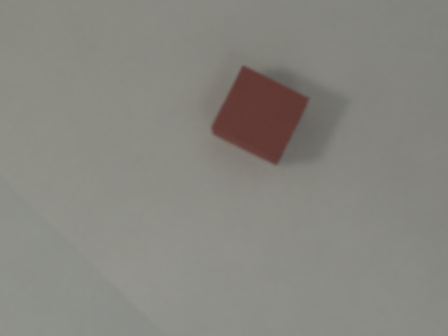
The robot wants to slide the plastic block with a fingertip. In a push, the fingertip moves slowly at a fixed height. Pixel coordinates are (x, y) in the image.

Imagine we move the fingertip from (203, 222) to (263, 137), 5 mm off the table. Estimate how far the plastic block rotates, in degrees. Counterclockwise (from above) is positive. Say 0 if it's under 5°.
32
